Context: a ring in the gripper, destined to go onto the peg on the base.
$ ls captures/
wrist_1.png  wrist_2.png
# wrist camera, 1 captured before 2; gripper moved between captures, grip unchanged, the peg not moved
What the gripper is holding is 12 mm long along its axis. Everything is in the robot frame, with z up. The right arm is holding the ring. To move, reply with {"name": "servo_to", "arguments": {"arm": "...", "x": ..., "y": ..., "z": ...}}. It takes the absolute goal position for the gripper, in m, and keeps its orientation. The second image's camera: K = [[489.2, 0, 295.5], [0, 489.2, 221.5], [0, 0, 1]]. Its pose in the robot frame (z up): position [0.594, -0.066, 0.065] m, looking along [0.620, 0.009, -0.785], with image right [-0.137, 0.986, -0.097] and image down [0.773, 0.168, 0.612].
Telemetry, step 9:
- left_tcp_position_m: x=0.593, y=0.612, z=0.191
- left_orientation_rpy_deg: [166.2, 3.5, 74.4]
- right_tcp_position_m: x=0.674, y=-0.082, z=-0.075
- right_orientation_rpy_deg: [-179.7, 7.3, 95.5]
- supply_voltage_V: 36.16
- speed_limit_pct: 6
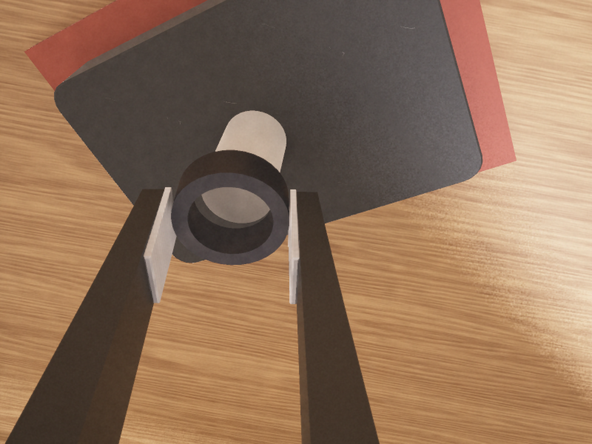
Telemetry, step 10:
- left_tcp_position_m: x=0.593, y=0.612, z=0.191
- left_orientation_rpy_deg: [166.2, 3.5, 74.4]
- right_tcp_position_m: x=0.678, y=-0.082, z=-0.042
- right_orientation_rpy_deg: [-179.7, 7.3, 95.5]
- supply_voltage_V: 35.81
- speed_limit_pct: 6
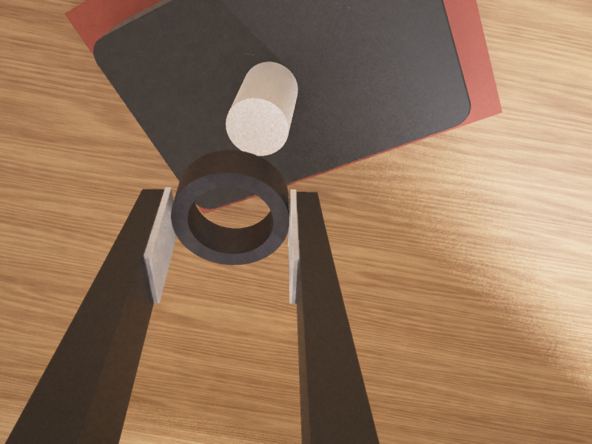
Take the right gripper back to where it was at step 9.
{"name": "servo_to", "arguments": {"arm": "right", "x": 0.674, "y": -0.082, "z": -0.075}}
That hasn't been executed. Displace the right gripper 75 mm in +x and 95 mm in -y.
{"name": "servo_to", "arguments": {"arm": "right", "x": 0.753, "y": -0.177, "z": -0.042}}
